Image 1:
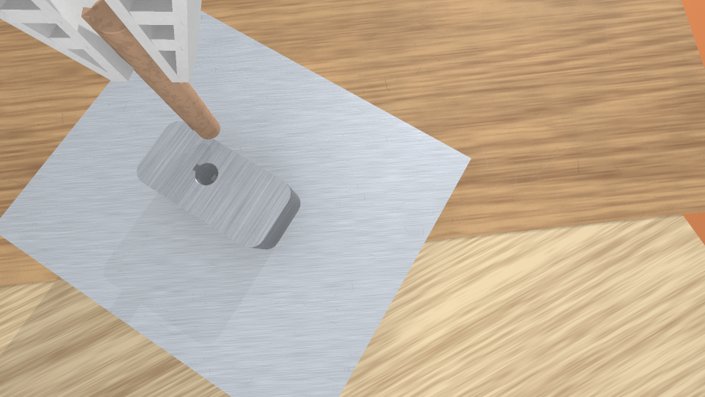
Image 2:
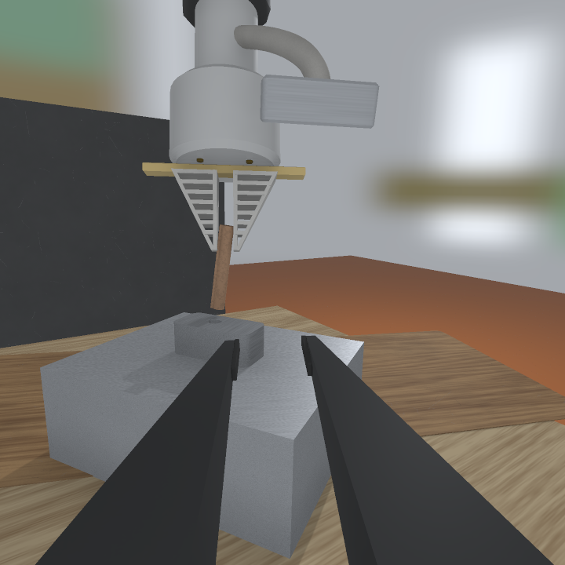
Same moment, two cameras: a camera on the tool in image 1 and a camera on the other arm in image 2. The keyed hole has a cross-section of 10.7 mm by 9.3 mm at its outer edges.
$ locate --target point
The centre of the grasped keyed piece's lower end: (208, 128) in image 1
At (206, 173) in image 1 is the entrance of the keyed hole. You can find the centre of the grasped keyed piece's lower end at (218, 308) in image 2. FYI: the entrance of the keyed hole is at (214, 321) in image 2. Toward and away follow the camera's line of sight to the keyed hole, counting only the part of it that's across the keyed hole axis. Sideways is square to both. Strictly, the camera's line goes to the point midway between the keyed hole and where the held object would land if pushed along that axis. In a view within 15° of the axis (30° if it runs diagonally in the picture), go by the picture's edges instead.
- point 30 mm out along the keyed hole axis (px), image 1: (162, 148)
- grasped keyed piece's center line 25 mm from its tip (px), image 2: (222, 275)
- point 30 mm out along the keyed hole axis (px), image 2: (214, 280)
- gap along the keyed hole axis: 4.9 mm
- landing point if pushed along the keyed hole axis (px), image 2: (218, 314)
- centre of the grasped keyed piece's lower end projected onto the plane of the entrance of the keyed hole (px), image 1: (214, 133)
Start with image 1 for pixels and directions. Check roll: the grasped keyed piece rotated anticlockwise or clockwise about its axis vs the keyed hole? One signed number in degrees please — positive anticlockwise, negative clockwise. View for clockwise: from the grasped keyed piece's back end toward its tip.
+29
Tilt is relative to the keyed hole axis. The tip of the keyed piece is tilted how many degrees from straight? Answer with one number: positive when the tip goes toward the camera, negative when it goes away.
-6°
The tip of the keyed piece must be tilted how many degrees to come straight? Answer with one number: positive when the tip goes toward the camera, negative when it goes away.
+6°
